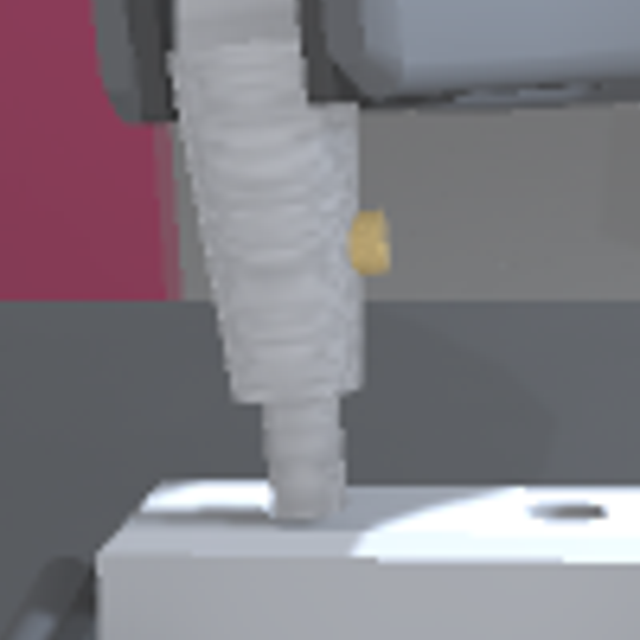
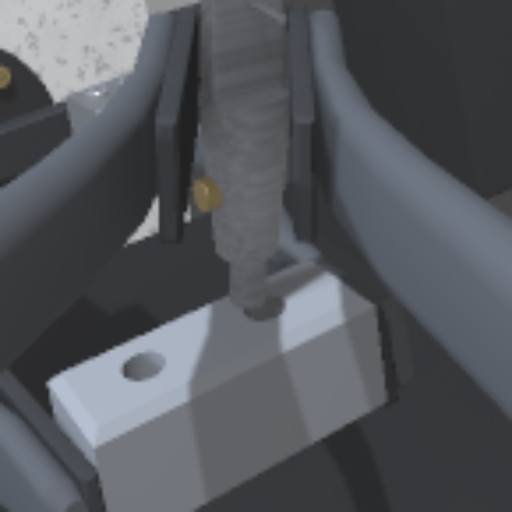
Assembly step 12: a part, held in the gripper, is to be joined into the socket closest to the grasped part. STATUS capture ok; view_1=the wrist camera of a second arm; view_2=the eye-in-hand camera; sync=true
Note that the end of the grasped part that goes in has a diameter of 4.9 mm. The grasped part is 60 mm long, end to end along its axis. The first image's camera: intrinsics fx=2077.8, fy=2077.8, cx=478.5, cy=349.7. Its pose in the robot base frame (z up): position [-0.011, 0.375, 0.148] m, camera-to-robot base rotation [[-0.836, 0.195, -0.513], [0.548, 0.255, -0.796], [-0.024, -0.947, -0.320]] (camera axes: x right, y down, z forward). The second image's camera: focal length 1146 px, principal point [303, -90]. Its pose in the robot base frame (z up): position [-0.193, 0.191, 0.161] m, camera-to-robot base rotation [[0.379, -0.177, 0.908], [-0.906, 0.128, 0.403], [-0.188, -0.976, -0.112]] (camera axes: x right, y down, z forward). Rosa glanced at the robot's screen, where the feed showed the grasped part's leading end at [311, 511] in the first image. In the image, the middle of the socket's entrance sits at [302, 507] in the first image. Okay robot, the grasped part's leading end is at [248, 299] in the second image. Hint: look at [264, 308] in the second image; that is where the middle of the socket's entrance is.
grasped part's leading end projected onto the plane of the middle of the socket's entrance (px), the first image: [311, 517]
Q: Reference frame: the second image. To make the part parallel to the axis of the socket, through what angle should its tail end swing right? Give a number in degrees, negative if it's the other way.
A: -6.8
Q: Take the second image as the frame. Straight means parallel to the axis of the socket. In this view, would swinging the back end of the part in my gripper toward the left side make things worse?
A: No
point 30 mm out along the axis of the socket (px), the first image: [297, 47]
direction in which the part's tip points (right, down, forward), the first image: [0.10, 0.99, 0.10]
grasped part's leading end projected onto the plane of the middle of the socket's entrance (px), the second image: [248, 302]
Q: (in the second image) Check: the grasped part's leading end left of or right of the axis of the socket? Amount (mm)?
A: left, 2.0 mm
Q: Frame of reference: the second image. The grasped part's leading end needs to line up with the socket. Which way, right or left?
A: right
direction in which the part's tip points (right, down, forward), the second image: [0.00, 0.97, 0.25]
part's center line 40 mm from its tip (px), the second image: [242, 11]
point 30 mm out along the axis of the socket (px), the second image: [232, 96]
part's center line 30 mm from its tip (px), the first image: [261, 43]
